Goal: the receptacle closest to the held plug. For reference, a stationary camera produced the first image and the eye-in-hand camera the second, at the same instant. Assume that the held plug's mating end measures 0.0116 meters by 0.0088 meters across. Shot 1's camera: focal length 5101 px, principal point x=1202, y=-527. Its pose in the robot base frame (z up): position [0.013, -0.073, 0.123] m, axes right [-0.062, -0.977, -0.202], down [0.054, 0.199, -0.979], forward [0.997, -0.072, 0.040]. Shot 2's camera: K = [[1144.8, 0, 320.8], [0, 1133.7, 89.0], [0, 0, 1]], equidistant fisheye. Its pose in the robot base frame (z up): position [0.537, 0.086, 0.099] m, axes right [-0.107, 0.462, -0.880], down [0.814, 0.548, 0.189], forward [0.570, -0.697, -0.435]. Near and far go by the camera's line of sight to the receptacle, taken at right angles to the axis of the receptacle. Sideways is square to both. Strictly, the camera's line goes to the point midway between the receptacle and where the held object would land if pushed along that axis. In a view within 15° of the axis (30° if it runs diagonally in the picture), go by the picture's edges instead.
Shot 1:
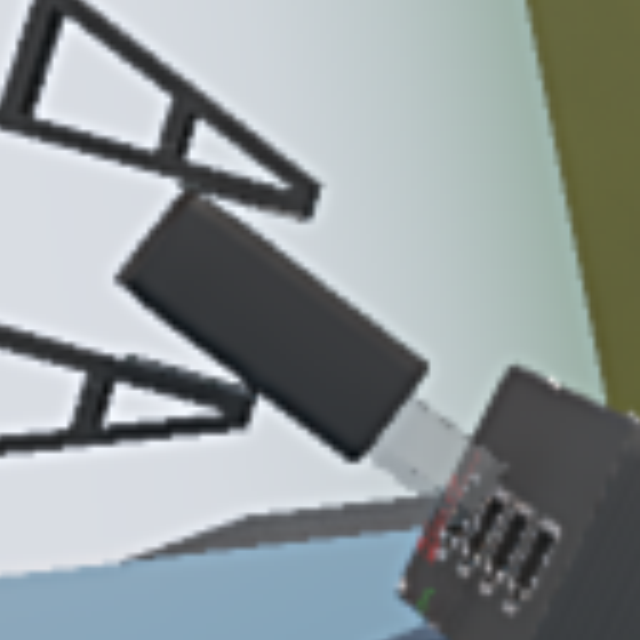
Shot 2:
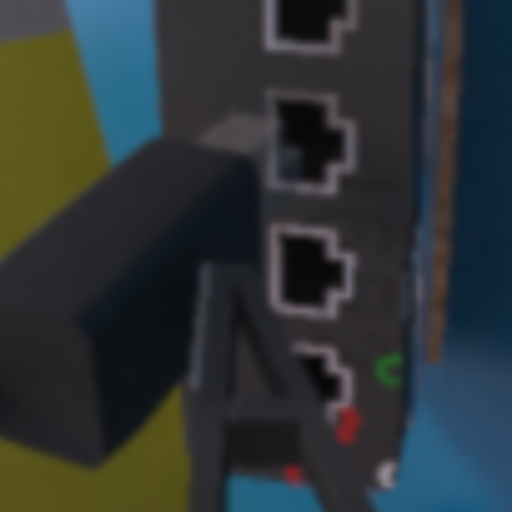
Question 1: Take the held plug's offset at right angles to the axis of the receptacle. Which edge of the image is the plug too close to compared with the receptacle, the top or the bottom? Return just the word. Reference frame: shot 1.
top
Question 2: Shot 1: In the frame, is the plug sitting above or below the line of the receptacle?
Above
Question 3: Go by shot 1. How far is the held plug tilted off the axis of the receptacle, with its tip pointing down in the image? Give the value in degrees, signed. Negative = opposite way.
11
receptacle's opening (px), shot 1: x=510, y=540
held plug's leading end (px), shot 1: x=485, y=486
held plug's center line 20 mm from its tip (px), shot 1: x=351, y=385
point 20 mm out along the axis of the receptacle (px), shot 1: x=359, y=467
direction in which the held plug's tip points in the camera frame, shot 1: [0.76, 0.63, 0.17]
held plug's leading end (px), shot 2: x=258, y=158
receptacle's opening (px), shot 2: x=302, y=142
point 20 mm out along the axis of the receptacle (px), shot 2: x=266, y=221
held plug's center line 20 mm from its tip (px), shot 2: x=182, y=234
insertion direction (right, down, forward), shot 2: [0.18, -0.39, 0.90]
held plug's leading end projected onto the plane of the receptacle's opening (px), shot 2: x=269, y=139
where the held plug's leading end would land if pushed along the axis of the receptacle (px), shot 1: x=526, y=507
